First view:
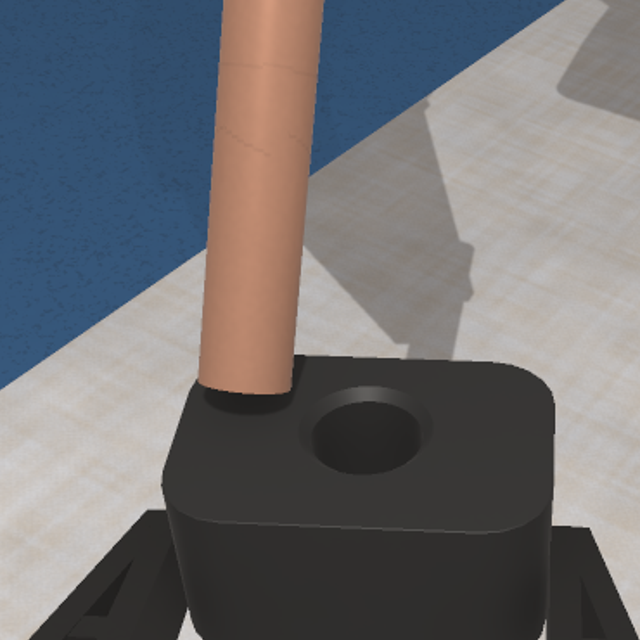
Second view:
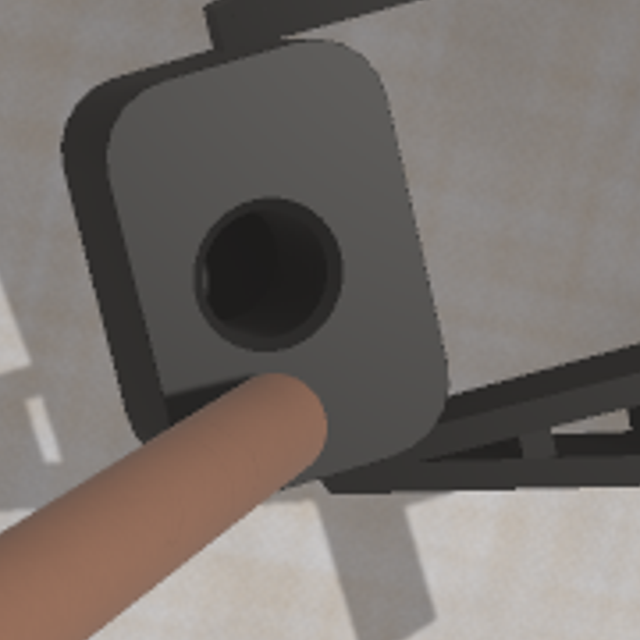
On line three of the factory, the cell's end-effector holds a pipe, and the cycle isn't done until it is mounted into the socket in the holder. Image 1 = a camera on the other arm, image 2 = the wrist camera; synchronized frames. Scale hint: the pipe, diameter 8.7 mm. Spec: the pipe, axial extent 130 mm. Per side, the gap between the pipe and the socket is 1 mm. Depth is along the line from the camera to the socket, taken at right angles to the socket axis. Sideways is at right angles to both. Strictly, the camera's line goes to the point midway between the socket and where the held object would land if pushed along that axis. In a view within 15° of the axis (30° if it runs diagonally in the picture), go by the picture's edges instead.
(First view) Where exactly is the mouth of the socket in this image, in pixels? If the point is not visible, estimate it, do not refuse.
[366, 428]

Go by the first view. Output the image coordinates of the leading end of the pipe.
[244, 384]

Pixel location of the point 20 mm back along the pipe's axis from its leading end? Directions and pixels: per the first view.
[261, 168]

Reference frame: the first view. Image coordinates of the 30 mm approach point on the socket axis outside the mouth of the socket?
[345, 137]

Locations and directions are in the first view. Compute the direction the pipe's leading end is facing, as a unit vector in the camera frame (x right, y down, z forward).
[-0.12, 0.96, 0.24]

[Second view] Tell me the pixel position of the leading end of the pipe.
[274, 425]

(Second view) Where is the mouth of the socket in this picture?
[268, 275]

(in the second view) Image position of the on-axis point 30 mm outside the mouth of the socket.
[382, 310]

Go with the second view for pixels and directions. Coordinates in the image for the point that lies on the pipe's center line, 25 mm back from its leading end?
[189, 485]

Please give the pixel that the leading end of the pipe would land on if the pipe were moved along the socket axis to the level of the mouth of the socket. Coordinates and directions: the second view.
[267, 421]

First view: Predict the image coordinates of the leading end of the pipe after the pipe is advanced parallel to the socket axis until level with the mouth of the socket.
[247, 403]

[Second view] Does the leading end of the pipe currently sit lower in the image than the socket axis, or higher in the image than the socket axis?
Lower

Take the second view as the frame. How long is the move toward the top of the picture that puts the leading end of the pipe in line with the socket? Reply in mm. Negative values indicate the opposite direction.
11.2

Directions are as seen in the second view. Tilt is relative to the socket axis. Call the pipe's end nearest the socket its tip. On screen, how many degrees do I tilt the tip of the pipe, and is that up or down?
14°, down

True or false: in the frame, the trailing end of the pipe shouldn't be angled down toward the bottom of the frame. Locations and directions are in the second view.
True

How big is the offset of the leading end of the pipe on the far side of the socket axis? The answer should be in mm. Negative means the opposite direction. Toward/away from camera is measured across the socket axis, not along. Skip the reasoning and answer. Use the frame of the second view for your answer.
4.8

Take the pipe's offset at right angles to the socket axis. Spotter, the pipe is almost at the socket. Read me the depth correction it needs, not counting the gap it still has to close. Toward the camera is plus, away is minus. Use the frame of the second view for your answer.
+4.8 mm

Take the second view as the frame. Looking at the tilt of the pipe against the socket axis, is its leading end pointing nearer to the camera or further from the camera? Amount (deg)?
27 degrees further

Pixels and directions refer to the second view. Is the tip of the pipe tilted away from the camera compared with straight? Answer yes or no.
yes

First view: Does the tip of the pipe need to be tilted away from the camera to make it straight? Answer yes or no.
yes

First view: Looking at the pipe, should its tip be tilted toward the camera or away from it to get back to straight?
away
